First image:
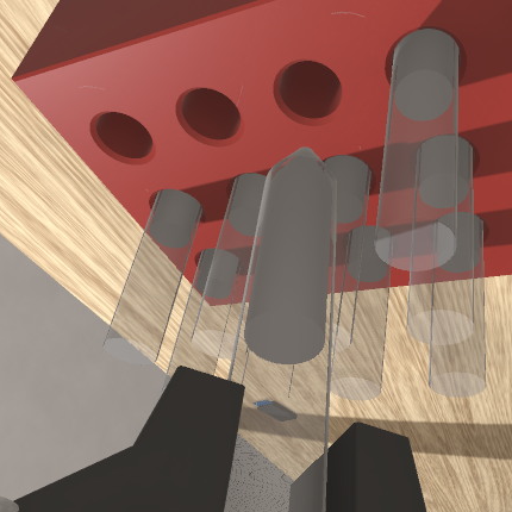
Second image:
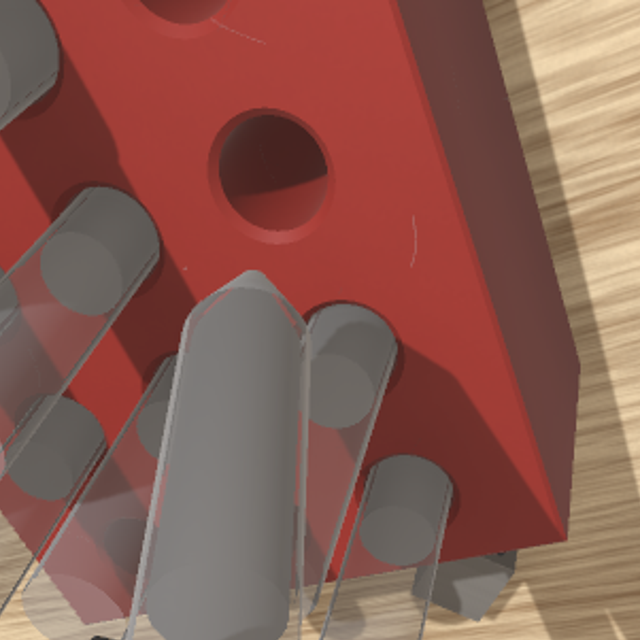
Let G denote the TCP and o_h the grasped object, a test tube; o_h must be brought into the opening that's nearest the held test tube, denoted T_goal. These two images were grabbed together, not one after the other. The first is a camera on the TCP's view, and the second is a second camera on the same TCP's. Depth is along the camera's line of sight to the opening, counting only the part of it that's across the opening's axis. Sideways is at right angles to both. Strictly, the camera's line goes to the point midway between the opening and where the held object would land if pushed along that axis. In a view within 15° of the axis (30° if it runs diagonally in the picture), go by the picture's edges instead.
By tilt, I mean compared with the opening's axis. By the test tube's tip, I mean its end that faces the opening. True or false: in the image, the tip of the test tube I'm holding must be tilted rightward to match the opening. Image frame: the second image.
True
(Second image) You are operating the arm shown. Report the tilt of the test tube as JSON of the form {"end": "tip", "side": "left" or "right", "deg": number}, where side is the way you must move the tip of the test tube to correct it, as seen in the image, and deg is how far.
{"end": "tip", "side": "right", "deg": 11.8}
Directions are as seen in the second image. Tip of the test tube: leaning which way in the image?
Left
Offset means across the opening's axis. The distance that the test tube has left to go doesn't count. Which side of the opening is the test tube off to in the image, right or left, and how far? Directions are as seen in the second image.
Right, 4.4 mm
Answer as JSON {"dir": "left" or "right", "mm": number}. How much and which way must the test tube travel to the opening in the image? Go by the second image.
{"dir": "left", "mm": 4.4}
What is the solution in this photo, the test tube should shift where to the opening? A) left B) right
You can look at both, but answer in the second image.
A
